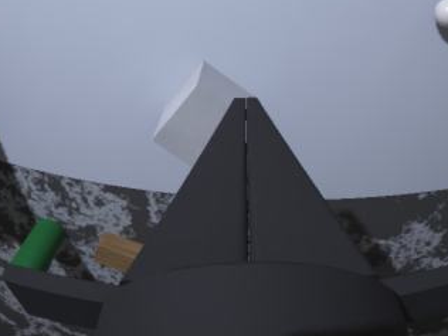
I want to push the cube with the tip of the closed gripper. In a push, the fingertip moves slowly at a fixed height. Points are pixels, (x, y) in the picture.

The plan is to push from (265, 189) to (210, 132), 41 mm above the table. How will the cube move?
It slides along with almost no turn.
